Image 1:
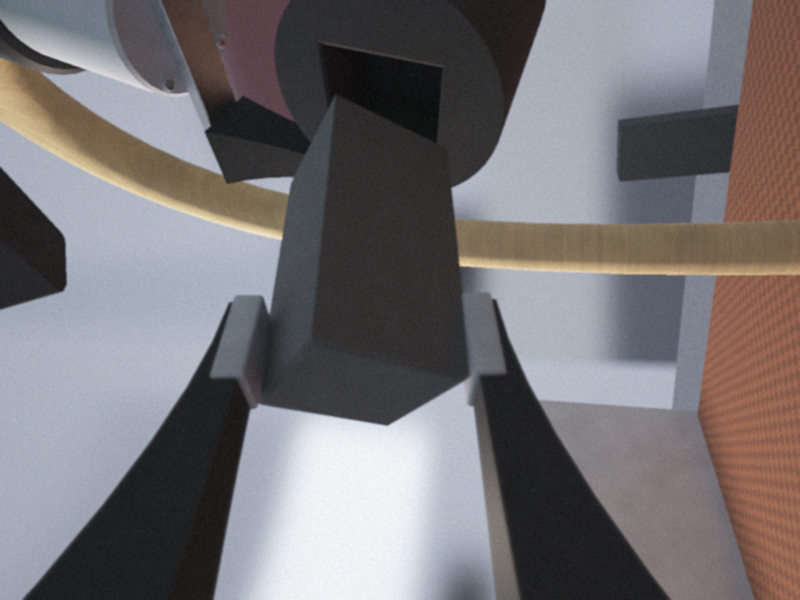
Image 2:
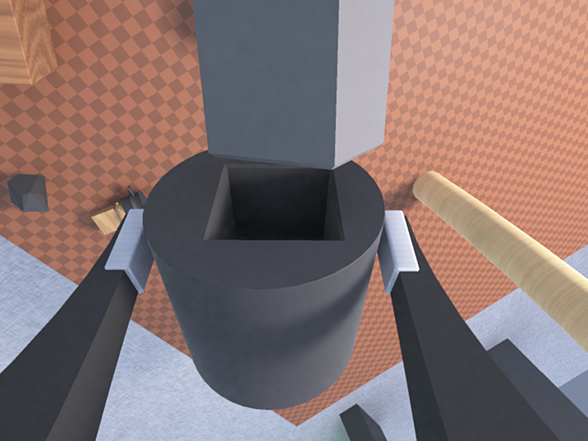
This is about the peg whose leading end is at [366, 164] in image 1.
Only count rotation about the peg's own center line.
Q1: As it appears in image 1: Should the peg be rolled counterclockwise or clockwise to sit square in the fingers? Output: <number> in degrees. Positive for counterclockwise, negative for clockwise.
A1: 30.0
